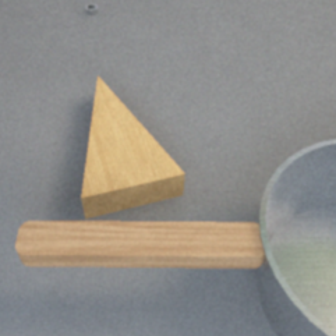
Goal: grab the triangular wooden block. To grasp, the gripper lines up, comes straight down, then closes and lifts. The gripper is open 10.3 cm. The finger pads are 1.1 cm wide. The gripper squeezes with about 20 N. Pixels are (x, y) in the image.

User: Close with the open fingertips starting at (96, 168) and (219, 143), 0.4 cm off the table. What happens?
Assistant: A finger hits the triangular wooden block on the way in.
